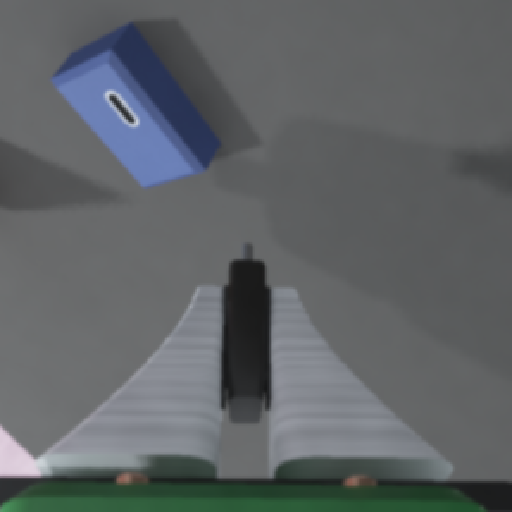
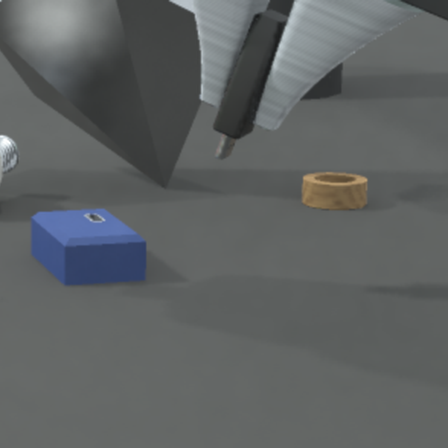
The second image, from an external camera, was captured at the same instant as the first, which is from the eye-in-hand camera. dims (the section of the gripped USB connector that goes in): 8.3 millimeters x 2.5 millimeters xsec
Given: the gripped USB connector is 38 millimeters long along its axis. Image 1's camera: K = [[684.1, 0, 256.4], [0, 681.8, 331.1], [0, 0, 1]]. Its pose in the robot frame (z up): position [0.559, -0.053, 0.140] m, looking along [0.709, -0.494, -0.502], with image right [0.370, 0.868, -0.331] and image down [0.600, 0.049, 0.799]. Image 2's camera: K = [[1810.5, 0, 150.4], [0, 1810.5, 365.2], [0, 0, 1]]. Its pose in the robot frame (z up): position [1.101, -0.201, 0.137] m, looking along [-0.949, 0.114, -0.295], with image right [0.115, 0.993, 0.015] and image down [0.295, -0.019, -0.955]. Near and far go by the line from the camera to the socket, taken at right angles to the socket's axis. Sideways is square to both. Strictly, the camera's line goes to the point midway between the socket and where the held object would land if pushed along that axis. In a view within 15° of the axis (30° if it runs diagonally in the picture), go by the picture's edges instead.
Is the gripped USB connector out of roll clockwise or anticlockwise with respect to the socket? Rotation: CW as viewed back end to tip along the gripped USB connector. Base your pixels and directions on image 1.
Clockwise
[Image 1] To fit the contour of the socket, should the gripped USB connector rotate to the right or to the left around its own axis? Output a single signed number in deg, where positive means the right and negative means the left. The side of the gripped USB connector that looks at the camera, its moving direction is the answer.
-36
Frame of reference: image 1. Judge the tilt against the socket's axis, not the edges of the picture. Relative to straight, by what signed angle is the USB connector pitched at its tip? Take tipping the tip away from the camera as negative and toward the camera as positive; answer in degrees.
-9°
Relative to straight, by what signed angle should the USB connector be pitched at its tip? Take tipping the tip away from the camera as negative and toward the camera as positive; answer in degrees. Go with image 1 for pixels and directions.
+9°
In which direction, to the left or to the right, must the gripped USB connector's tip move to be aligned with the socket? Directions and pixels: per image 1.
Left
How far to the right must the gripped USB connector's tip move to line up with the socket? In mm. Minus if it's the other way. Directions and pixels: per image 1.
-39
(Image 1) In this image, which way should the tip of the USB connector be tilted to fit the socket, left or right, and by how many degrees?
Right, 17 degrees
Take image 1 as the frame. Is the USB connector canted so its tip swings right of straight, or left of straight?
Left
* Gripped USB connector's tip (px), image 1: (247,254)
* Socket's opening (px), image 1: (122,109)
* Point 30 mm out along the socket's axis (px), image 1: (59,201)
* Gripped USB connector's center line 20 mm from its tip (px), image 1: (246,331)
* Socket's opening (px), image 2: (94,217)
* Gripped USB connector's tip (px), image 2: (222,156)
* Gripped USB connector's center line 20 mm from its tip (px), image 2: (250,82)
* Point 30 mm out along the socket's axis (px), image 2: (95,106)
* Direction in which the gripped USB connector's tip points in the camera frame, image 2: [-0.33, 0.87, 0.36]
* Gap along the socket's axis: 21 mm
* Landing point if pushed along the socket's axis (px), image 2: (220,238)
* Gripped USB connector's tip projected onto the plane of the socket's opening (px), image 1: (278,186)
